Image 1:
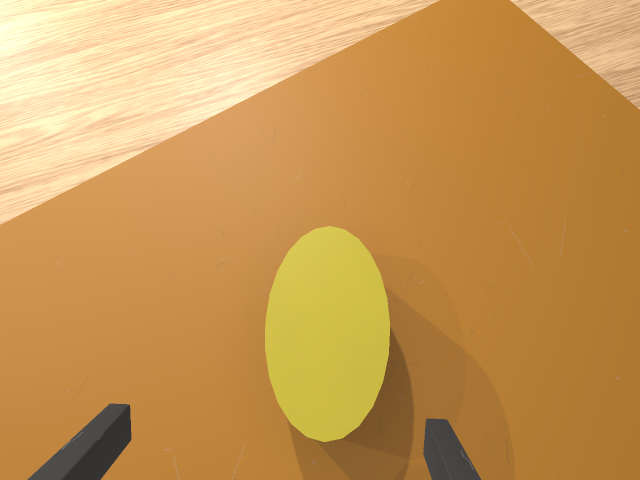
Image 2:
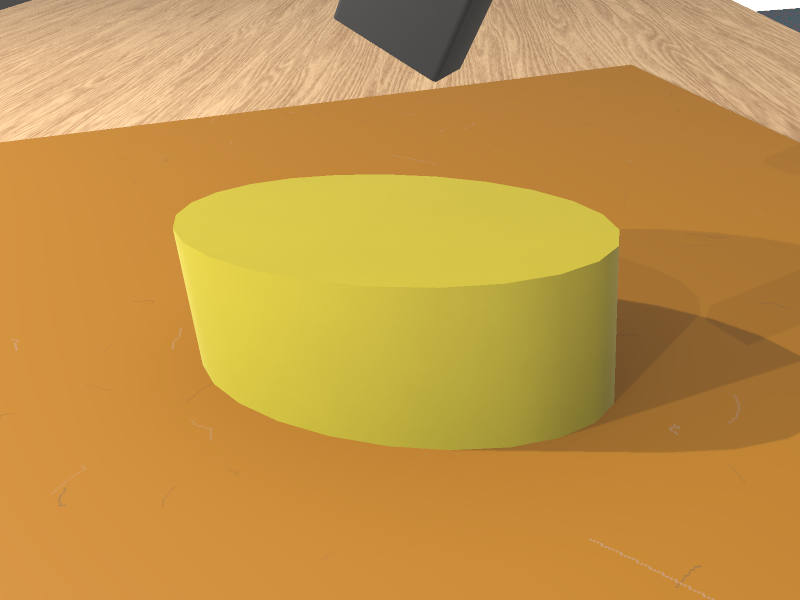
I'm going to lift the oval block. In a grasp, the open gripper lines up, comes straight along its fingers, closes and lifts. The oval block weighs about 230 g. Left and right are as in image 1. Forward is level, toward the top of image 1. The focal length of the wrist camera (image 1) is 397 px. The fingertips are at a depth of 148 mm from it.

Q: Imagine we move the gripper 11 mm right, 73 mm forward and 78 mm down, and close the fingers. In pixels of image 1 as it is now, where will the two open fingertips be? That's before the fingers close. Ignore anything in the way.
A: [225, 287] and [401, 294]

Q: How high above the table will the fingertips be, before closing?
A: 21 mm

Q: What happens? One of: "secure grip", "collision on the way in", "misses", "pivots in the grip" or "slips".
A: secure grip

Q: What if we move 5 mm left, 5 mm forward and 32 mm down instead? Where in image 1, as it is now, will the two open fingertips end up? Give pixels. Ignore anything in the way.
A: [154, 405] and [395, 417]

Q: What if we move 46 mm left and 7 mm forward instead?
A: [14, 403] and [300, 416]

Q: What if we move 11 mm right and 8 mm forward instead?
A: [164, 398] and [452, 411]

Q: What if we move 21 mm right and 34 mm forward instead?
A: [196, 330] and [468, 342]

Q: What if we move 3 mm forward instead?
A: [132, 413] and [423, 427]

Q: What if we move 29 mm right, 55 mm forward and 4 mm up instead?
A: [219, 279] and [484, 289]
